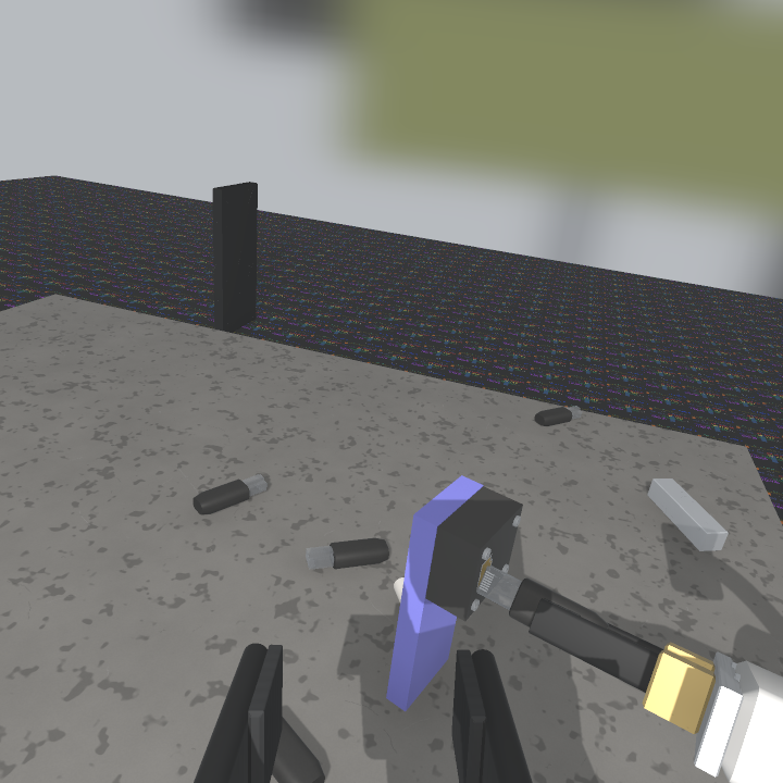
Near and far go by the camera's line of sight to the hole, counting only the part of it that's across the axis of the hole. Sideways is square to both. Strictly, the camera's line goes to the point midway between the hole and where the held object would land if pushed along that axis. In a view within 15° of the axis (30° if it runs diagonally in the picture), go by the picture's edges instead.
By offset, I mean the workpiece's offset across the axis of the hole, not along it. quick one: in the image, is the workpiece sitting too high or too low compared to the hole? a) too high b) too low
b
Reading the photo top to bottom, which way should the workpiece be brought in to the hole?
Toward the top
